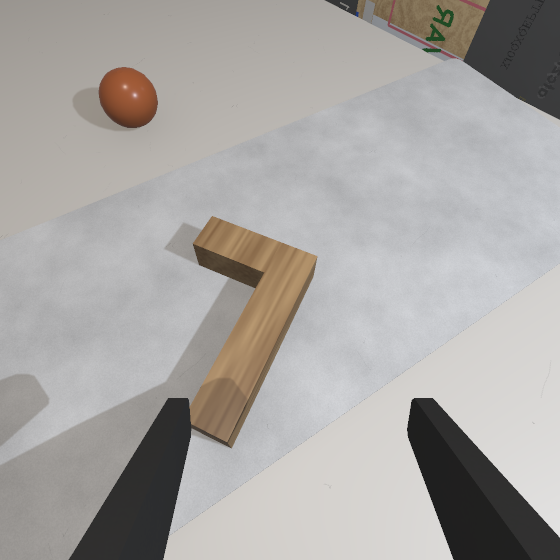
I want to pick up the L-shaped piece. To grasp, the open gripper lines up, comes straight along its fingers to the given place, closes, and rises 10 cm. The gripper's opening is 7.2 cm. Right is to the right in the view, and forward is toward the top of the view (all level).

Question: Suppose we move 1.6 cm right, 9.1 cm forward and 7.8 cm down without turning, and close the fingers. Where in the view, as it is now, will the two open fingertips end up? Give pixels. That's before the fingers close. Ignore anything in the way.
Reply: (255, 286) and (370, 287)

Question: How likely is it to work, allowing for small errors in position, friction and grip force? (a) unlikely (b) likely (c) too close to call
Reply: a

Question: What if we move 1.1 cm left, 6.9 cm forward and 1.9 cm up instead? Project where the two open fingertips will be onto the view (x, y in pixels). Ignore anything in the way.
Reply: (172, 212) and (364, 214)

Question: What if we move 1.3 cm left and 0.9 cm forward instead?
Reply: (153, 387) and (365, 387)
